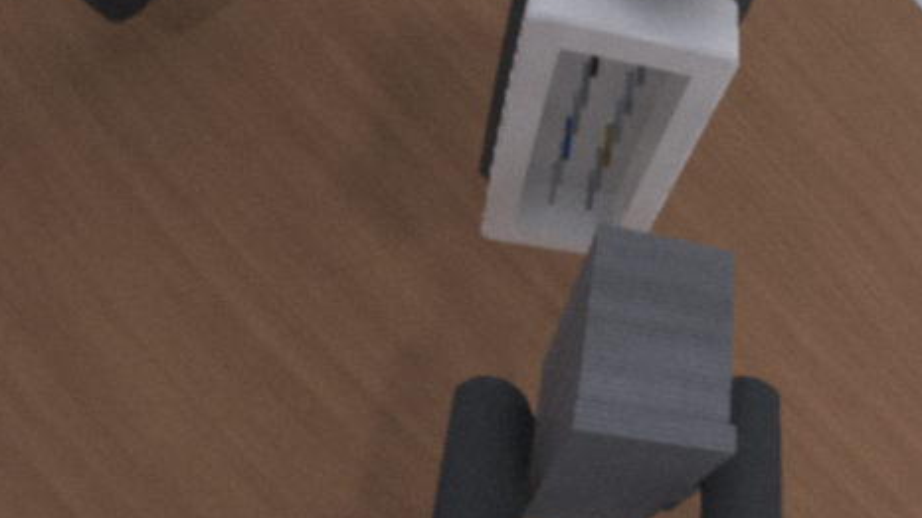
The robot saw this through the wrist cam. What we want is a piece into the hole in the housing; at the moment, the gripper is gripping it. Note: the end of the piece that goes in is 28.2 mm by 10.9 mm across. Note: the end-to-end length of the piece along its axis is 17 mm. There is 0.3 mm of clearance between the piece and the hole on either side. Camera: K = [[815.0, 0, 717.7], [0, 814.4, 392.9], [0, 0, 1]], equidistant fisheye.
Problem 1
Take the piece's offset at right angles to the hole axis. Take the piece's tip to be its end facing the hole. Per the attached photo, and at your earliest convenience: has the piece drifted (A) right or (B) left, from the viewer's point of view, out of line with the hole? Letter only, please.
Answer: A

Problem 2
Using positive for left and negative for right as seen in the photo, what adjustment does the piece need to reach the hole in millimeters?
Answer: +4 mm

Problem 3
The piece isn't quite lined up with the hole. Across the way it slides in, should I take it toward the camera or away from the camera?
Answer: toward

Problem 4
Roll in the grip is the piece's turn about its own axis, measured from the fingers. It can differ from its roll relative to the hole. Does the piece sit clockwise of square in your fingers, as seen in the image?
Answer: Yes

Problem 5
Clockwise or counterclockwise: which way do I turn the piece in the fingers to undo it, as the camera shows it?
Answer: counterclockwise

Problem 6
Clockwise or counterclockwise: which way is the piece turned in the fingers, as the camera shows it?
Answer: clockwise

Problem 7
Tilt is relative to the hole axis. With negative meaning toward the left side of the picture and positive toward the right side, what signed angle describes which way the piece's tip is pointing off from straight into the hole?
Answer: +3°
